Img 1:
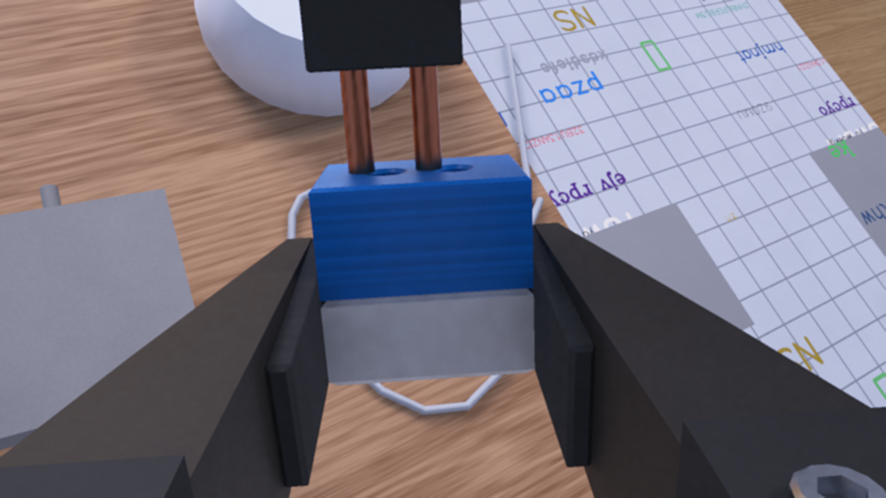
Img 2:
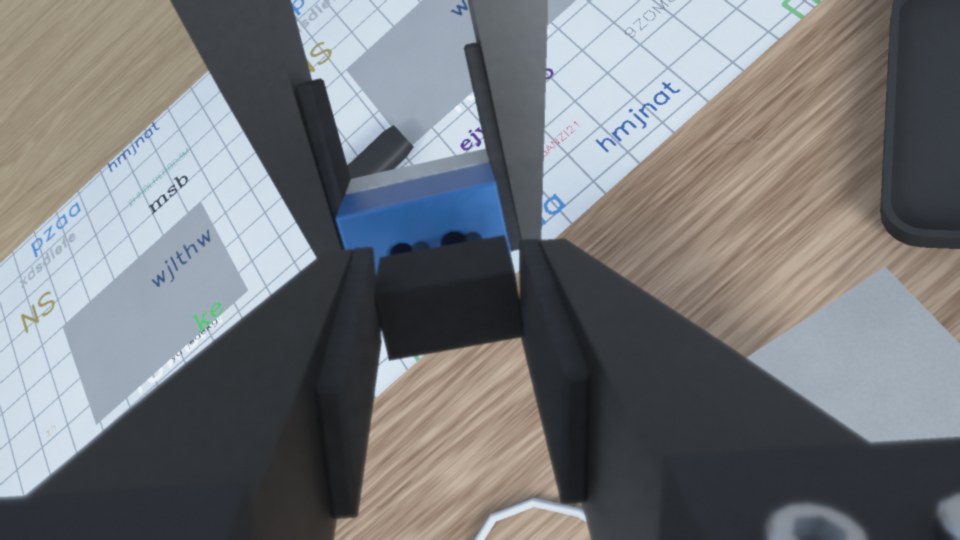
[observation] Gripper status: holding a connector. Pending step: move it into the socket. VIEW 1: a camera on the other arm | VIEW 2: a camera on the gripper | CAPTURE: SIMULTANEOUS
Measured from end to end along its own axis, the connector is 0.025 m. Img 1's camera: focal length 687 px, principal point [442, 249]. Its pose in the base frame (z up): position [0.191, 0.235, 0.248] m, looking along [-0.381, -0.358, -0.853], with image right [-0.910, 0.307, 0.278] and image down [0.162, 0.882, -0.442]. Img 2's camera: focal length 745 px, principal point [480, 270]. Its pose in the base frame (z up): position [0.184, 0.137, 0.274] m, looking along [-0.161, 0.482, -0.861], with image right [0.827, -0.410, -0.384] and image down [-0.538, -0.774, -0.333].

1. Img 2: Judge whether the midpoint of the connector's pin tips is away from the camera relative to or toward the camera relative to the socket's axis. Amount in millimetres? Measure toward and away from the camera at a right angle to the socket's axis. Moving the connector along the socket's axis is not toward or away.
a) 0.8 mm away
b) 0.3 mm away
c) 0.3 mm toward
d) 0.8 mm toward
d

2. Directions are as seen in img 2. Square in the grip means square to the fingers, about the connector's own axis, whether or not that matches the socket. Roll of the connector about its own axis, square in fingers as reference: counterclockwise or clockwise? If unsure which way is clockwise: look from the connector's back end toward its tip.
Counterclockwise

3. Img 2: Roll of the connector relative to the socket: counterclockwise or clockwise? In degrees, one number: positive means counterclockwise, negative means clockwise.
-3

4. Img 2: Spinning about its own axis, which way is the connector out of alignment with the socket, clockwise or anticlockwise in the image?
It's out clockwise.

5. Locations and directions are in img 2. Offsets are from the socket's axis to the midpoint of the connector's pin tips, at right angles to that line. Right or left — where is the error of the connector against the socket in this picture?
Right

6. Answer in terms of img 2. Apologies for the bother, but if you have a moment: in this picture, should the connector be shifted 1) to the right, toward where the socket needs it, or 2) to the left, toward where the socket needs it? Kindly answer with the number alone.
2
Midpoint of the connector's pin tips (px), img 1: [395, 170]
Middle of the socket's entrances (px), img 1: [419, 169]
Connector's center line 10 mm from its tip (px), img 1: [389, 84]
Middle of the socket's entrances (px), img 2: [428, 251]
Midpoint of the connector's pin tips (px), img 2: [446, 246]
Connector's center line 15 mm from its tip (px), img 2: [448, 284]
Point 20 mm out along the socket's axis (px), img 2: [427, 305]
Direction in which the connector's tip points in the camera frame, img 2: [-0.06, -0.37, 0.93]
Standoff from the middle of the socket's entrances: 0.1 mm
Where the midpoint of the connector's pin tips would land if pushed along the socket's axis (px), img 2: [446, 246]
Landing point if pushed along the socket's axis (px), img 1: [395, 171]
